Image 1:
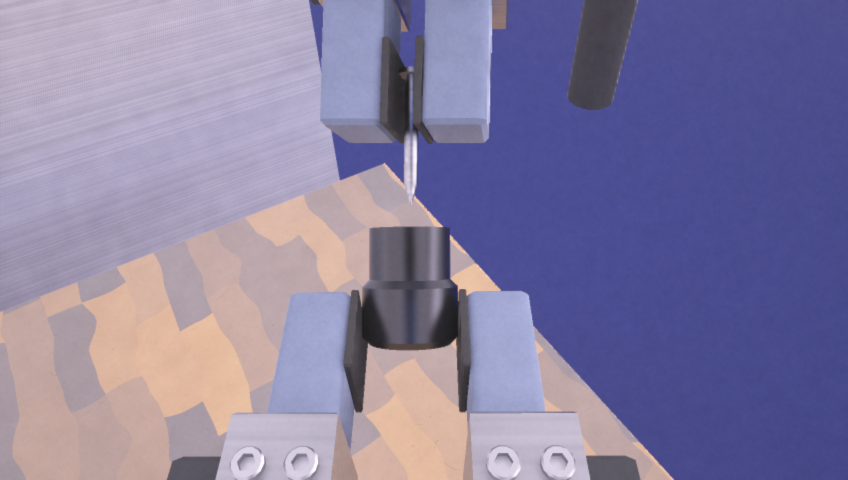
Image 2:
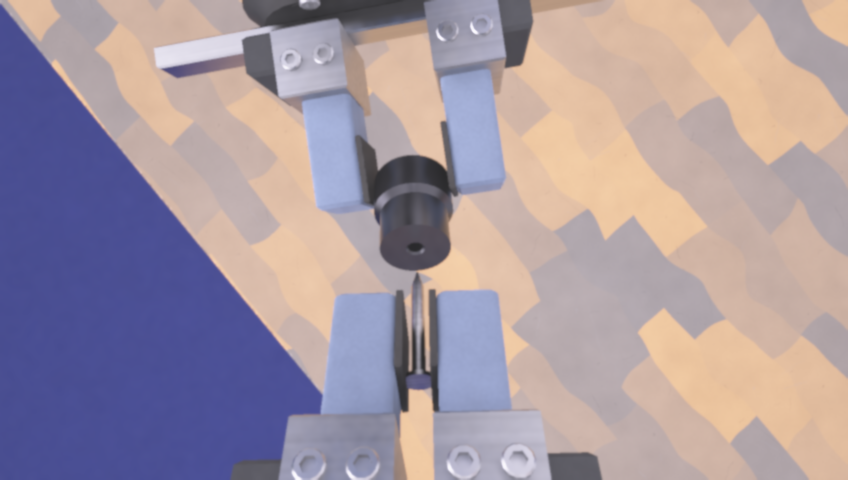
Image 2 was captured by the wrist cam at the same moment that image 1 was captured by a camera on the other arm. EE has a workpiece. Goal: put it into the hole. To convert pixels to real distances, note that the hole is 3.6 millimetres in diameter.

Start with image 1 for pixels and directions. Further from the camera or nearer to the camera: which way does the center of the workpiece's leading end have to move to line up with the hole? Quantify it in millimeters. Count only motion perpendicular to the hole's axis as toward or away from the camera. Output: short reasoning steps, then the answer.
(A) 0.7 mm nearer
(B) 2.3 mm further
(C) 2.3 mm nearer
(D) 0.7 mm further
Image 1: tip at [410, 204], hole at [409, 228]
Image 2: tip at [417, 272], hole at [415, 248]
Let g be the gap along the axis, d the offset away from image 1's camera, and s the offset to the right in image 1
s ≈ 0.3 mm
In image 1 it looks 5.2 mm out along the axis: 1.0 g - 0.04 d = 5.2
In image 2 it looks 5.5 mm out along the axis: 0.76 g + 0.64 d + 0.12 s = 5.5
Solving: g = 5.3 mm, d = 2.3 mm
=> C
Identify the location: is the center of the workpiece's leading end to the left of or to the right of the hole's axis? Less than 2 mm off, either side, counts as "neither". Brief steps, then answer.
Tip at [410, 204], hole at [409, 228]
Gap along the axis ≈ 5.3 mm
Pushed straight in, it lands at [410, 228]
Its miss has a component of 1.3 px to the right
Scale that way ≈ 4.72 px/mm
Offset = 1.3 / 4.72 = 0.3 mm
=> neither
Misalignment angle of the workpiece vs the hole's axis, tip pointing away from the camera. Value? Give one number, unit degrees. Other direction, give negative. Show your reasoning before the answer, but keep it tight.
Tip at [410, 204]
20 mm back along its center line: [411, 110]
If it were straight, that would be at [409, 111]
The difference has a component of 0.8 px nearer to the camera
At about 1.19 px/mm, that's 0.8 / 1.19 = 0.7 mm
Its rear end leans asin(0.7 / 20) = 2° that way, so its tip points further from the camera
=> 2
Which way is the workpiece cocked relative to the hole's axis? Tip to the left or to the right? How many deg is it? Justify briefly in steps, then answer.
Tip at [410, 204]
20 mm back along its center line: [411, 110]
If it were straight, that would be at [409, 111]
The difference has a component of 1.9 px to the right
At about 4.67 px/mm, that's 1.9 / 4.67 = 0.4 mm
Its rear end leans asin(0.4 / 20) = 1° that way, so its tip points to the left
=> Left, 1°
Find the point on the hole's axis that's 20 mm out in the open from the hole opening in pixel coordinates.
[408, 133]
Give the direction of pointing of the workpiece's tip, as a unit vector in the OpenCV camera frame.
[-0.01, 1.00, 0.01]
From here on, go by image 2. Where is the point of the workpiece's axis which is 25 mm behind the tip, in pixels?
[418, 367]
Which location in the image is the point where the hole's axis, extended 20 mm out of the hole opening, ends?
[418, 320]
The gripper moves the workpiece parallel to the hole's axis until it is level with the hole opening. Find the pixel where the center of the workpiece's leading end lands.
[416, 255]
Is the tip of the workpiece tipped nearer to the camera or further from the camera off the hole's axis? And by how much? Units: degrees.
Further, 2°
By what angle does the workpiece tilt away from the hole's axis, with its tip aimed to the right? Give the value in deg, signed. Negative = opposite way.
2
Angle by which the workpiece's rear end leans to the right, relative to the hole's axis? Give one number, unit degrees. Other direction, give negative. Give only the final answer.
-2
